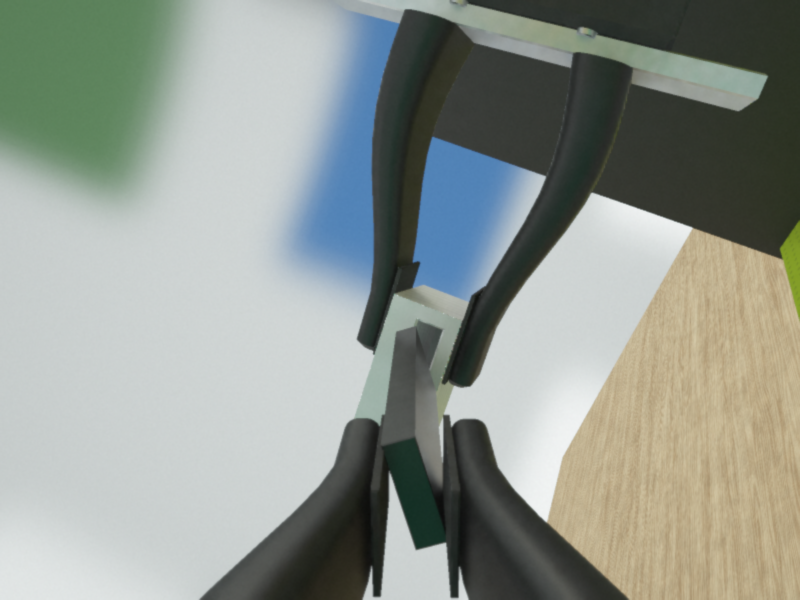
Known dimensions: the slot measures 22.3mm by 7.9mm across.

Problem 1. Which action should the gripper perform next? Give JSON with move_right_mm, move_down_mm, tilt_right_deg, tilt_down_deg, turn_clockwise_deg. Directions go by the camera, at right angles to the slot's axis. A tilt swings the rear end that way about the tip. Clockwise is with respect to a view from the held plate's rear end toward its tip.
{"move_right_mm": -0.2, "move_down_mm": 0.2, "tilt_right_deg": -17, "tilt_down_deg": -5, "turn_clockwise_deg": 35}
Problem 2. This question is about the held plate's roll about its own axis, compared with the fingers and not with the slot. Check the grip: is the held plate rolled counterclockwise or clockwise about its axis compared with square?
Counterclockwise
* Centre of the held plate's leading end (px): (416,361)
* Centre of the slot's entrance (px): (418,360)
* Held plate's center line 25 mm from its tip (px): (415,391)
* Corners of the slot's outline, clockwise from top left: (417,320), (442,330), (418,399), (394,388)
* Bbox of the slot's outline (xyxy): [394, 320, 442, 399]
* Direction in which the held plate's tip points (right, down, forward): [0.03, -0.20, 0.98]
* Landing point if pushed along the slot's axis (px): (418,359)
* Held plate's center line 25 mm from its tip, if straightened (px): (387,381)
